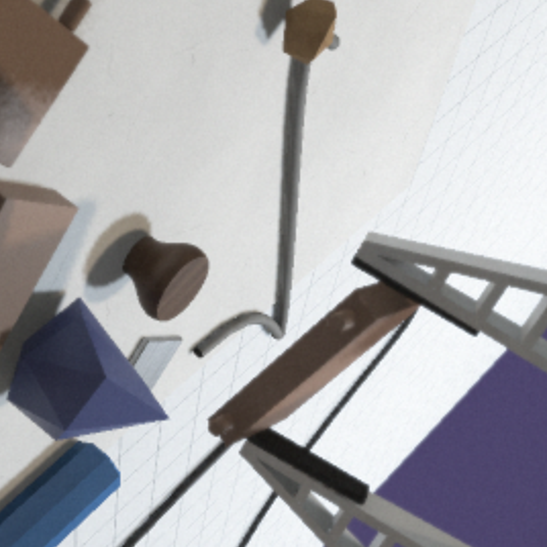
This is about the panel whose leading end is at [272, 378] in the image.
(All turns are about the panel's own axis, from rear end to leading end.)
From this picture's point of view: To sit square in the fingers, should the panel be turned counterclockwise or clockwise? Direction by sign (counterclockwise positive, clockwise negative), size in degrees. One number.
+17
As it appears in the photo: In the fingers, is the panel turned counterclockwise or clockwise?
Clockwise
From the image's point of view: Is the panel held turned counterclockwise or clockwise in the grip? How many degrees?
Clockwise, 17°
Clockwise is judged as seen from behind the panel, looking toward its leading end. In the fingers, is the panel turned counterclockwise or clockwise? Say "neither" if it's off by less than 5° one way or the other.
Counterclockwise
